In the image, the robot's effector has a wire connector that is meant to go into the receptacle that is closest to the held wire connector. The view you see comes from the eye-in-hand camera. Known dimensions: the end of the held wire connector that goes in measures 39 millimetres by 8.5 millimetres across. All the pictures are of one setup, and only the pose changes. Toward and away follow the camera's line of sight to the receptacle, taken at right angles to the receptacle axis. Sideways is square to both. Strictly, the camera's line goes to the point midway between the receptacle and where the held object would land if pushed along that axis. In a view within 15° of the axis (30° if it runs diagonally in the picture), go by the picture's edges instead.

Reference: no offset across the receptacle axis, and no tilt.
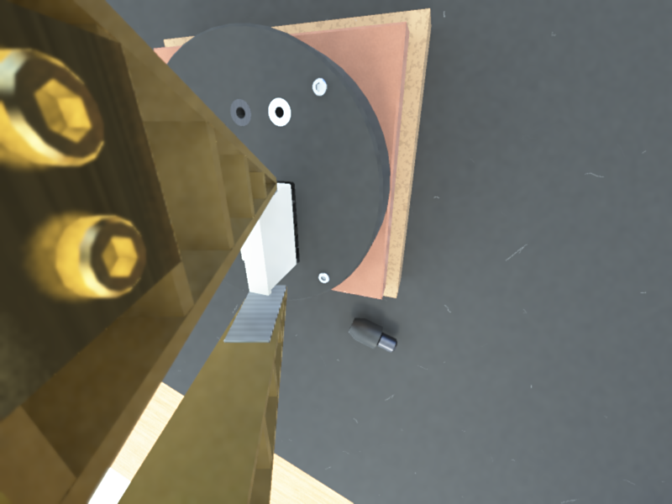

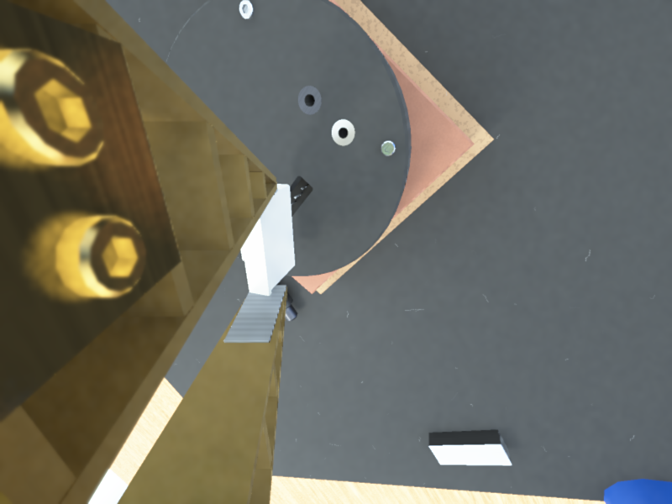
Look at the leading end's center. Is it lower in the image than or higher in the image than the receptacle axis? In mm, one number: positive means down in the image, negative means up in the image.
5.9
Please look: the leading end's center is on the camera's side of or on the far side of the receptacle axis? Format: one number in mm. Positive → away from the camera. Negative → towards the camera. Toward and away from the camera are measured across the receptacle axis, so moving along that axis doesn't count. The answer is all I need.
-1.7
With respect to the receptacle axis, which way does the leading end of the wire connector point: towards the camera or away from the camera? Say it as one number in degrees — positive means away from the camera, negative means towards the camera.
2
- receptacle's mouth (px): [284, 211]
